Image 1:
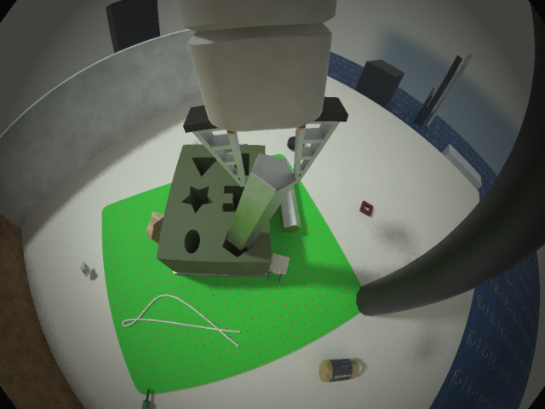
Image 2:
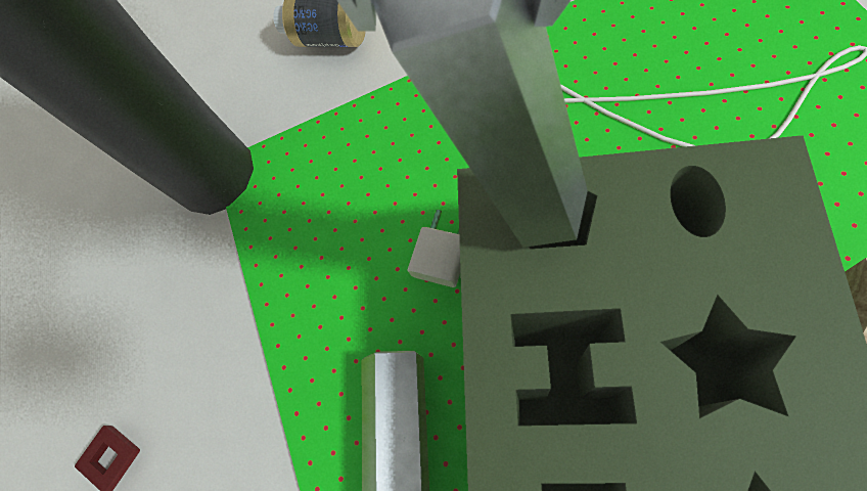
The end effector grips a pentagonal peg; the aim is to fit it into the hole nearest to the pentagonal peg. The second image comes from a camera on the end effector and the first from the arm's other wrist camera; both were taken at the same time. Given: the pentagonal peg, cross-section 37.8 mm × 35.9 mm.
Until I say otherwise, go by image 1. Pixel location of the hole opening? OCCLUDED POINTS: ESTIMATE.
(237, 242)
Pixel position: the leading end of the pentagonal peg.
(240, 236)
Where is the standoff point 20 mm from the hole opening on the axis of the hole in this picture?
(236, 236)
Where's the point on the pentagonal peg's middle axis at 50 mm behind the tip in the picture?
(248, 219)
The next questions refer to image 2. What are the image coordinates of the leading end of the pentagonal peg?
(546, 211)
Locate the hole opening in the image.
(554, 212)
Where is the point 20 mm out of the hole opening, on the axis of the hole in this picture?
(556, 194)
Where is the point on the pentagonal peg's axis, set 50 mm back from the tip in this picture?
(522, 159)
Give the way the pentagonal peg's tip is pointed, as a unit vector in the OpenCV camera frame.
[0.36, 0.32, 0.87]
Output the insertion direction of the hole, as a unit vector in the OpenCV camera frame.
[0.17, 0.34, 0.92]
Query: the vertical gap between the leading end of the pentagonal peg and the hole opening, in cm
1.16 cm
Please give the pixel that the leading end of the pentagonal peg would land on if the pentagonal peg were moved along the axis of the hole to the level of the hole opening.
(545, 221)
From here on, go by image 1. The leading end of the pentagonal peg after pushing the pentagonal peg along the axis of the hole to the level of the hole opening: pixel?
(240, 239)
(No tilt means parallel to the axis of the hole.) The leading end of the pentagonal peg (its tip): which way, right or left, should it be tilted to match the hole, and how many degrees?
Right, 11.5°
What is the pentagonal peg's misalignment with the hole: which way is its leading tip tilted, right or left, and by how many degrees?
Left, 11.5 degrees
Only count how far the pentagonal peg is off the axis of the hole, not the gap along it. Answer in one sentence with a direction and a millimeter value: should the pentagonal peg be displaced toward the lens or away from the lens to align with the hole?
It should be displaced 3.8 mm toward the lens.
